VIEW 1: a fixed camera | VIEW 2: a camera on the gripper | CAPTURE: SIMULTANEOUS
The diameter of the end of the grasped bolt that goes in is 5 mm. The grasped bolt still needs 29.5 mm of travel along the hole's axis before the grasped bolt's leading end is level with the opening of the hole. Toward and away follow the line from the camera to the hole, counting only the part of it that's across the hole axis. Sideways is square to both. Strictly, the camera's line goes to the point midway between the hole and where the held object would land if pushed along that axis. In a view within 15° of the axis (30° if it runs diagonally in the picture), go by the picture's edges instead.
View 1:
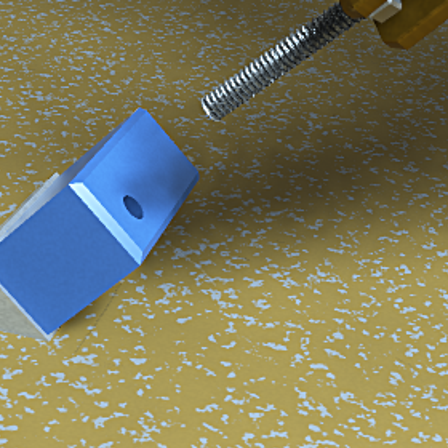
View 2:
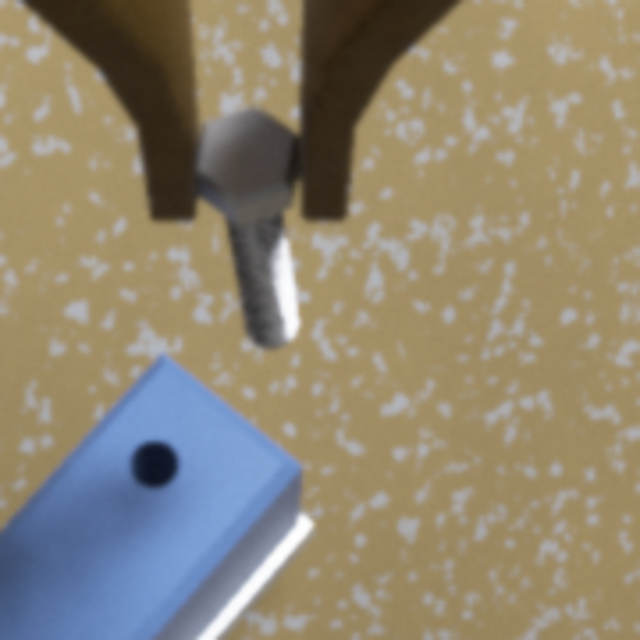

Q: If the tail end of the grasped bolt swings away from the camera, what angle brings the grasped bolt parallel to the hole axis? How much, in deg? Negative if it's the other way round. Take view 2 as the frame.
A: -2.6
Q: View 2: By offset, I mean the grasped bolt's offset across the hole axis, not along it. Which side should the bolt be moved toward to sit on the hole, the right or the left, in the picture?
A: left
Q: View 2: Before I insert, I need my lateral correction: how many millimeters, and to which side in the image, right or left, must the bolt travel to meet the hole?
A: 13.0 mm, left
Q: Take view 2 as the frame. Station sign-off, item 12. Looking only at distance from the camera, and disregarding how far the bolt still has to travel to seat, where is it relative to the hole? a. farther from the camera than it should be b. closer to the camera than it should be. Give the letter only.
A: a
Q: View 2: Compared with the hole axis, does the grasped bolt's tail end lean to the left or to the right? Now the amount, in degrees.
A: 2.9° left
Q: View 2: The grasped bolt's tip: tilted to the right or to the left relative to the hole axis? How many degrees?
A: 2.9° right
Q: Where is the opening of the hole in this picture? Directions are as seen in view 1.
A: (133, 207)
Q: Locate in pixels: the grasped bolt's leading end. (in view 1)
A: (209, 110)
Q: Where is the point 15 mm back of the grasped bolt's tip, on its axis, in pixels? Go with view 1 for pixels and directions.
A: (280, 60)
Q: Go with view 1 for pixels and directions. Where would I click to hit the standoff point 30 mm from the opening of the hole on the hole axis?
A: (249, 114)
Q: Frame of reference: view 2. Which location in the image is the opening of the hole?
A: (154, 464)
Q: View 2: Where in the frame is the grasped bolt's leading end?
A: (270, 327)
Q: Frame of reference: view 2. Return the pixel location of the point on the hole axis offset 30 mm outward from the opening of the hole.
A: (136, 376)
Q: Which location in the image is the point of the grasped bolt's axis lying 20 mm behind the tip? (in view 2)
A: (257, 237)
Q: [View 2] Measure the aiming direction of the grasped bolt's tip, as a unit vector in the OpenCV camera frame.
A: [0.07, 0.34, 0.94]
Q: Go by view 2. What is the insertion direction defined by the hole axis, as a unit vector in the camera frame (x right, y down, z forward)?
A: [0.01, 0.30, 0.95]
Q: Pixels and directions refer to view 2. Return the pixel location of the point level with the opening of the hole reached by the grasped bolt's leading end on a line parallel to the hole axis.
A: (270, 419)
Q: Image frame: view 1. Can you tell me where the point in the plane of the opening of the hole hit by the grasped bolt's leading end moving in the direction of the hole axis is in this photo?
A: (92, 206)
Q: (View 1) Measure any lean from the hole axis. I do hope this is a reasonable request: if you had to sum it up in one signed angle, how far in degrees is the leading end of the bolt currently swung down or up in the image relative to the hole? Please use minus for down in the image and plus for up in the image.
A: +3.8°
